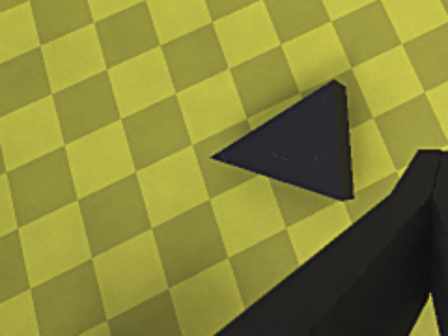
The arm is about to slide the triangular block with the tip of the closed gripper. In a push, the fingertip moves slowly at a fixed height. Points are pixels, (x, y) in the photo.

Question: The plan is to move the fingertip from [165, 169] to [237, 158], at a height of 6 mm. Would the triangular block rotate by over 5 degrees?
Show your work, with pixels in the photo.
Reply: In the photo, it goes mostly right.
The center of mass is at [303, 145].
The push's line passes through the center of mass.
Pushing right, through the center of mass, slides it with almost no turn.
Answer: No
